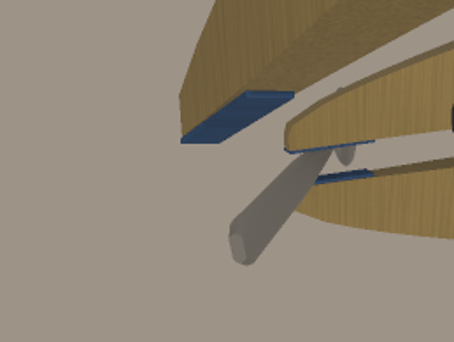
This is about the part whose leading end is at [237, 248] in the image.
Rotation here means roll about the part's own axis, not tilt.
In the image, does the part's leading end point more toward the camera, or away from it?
Toward
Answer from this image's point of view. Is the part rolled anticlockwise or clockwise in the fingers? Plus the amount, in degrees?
8° anticlockwise
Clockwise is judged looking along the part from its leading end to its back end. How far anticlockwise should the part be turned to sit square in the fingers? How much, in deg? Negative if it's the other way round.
-8
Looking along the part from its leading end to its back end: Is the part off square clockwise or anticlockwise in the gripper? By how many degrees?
8° anticlockwise
